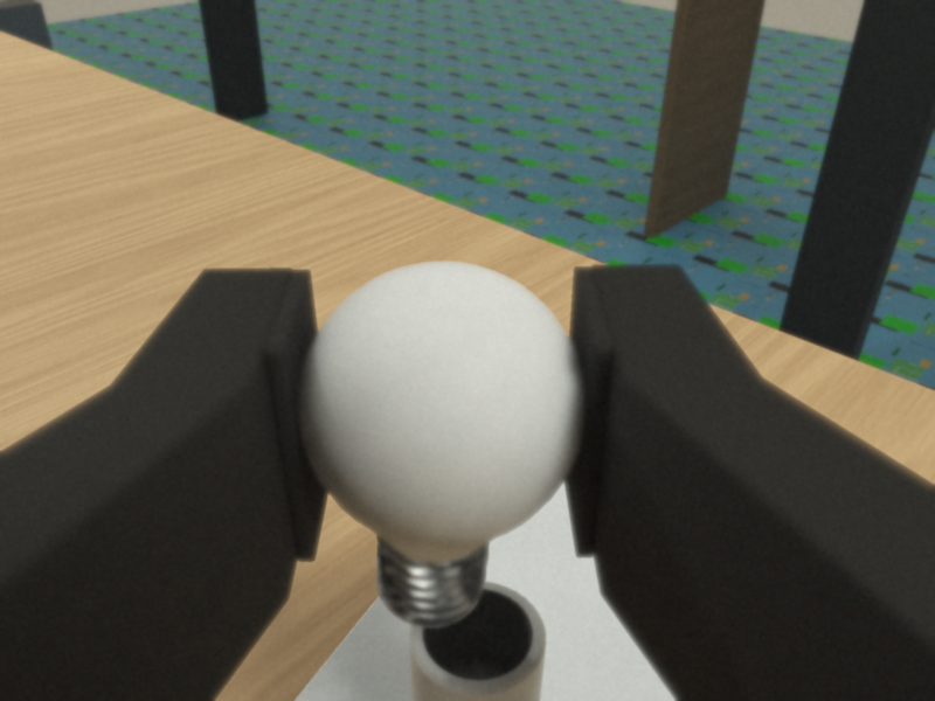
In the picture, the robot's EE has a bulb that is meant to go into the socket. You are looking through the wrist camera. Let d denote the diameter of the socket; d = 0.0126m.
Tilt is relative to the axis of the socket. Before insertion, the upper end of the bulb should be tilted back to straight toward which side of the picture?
Left

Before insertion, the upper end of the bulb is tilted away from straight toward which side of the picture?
Right

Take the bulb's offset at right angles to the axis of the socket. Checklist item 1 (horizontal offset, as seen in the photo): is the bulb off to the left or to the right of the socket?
Left

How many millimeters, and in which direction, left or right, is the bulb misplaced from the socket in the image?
5.3 mm, left

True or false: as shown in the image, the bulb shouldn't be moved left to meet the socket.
True

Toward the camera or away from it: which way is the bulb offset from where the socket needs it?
Away

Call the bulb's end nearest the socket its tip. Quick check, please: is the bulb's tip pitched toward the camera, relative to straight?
No
